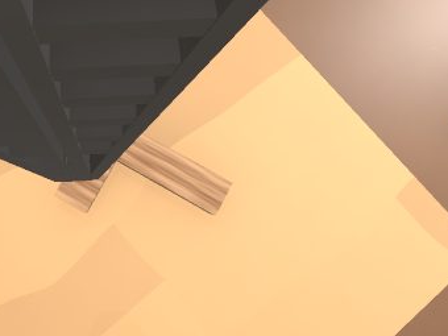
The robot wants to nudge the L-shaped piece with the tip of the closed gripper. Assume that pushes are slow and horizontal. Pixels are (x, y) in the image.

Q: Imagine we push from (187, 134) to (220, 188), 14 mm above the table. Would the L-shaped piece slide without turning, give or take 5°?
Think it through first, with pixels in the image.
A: In the image, it goes mostly down.
The center of mass is at (136, 167).
The push's line passes right of the center of mass.
Pushing down, right of the center of mass, turns it clockwise.
Answer: No
